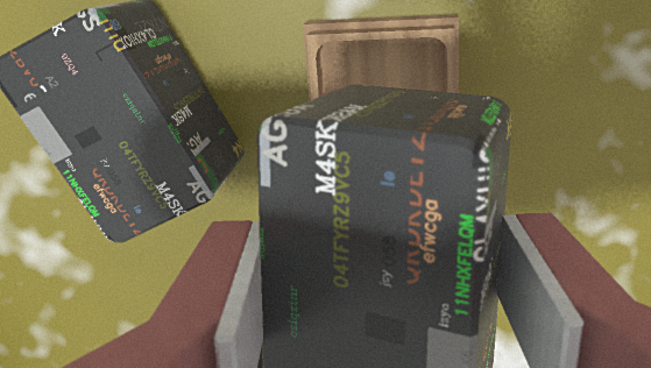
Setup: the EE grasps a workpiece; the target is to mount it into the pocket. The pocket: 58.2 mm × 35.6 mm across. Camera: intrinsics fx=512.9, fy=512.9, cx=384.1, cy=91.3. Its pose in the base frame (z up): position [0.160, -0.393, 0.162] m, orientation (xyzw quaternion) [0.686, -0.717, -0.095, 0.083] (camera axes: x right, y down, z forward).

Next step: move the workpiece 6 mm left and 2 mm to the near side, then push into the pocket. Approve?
No. Swing the workpiece's rear end 19° right and 5° to the far side, pivoting on its leading end. Turn it 3° counterclockwise, as seen from its rear end. Then make that move, and push it straight in.

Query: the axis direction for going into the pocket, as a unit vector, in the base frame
[0.00, 0.00, -1.00]

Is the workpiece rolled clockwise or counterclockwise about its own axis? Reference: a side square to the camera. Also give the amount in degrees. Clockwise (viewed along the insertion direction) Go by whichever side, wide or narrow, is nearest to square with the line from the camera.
28° counterclockwise

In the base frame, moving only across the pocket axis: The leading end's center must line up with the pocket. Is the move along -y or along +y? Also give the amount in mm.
6 mm +y

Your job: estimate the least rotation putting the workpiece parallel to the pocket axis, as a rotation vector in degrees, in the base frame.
[19, -5, 0]

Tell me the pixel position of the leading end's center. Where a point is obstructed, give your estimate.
(415, 228)

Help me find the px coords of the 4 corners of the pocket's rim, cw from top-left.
(314, 42), (447, 36), (450, 231), (329, 235)

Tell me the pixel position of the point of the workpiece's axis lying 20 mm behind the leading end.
(382, 279)

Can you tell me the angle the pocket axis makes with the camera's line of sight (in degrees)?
20

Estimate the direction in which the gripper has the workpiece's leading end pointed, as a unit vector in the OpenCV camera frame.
[0.33, -0.17, 0.93]

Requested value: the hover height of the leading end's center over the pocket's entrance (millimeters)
44

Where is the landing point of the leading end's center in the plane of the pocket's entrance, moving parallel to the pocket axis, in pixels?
(408, 148)
